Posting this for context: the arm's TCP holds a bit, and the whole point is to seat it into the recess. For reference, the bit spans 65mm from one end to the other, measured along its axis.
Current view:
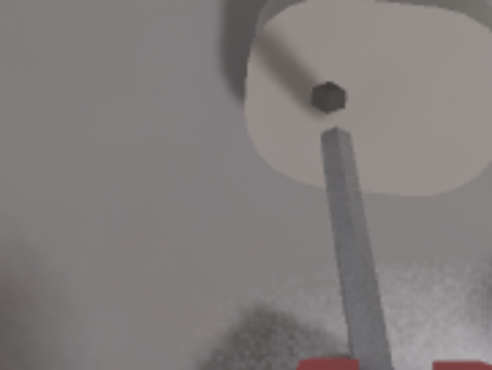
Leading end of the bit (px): (335, 138)
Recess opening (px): (328, 97)
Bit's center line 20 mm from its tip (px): (353, 253)
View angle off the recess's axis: 34.2 deg
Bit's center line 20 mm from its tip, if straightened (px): (325, 251)
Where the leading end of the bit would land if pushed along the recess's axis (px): (336, 120)
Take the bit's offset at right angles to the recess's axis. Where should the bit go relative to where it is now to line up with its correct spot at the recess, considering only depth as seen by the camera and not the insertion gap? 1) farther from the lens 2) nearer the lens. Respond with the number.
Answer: 2
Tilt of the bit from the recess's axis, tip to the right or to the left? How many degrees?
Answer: 8.2 deg left
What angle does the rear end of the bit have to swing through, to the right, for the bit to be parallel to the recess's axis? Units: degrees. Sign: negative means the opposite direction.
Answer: -8.2
